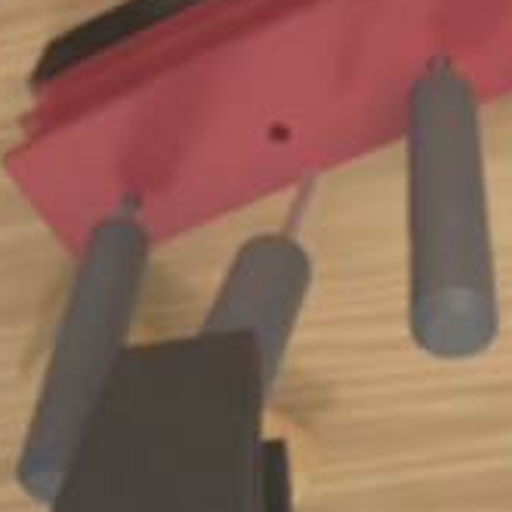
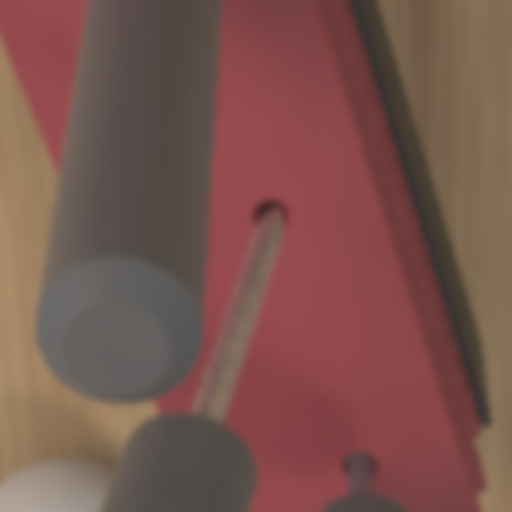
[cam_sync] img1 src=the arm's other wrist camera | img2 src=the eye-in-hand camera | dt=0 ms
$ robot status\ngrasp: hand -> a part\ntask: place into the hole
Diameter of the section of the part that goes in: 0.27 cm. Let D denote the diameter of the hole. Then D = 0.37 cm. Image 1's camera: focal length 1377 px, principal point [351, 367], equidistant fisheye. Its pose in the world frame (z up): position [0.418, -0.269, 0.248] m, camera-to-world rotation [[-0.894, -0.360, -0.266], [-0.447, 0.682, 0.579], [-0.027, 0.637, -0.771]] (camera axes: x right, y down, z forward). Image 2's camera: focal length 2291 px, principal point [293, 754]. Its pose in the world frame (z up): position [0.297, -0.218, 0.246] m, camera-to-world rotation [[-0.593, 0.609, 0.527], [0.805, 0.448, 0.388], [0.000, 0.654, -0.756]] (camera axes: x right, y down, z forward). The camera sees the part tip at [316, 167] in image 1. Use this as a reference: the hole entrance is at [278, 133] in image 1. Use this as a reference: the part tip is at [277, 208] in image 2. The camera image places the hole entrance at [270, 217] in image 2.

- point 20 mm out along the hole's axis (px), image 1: [269, 197]
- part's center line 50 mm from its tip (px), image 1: [255, 310]
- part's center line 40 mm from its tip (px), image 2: [184, 485]
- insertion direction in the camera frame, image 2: [0.00, -0.65, 0.76]
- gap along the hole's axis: 11.5 mm
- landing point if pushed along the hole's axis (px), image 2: [278, 150]
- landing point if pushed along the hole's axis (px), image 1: [319, 131]
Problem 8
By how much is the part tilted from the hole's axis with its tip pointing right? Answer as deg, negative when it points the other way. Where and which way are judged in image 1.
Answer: 7
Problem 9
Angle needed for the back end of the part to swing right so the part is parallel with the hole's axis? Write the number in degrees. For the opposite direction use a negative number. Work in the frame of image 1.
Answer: 7
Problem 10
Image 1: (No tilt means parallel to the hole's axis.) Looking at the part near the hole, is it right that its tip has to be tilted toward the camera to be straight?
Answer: Yes
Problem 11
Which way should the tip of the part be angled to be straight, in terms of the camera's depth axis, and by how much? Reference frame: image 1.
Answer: Toward the camera, 8°
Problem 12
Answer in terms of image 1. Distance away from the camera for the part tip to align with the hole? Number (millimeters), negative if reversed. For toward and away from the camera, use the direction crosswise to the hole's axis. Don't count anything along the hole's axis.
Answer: 1.3
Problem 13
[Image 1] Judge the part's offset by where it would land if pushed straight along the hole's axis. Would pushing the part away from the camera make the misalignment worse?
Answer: No
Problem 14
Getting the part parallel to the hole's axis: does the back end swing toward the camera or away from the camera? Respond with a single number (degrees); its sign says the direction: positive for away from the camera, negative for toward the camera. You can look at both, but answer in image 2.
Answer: -5
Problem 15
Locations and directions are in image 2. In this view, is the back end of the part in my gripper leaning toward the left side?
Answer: Yes
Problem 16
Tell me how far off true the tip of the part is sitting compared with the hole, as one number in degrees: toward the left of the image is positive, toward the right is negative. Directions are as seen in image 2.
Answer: -10°
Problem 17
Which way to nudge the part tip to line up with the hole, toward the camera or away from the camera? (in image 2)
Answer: away
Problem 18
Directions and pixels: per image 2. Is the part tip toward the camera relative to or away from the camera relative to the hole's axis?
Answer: toward
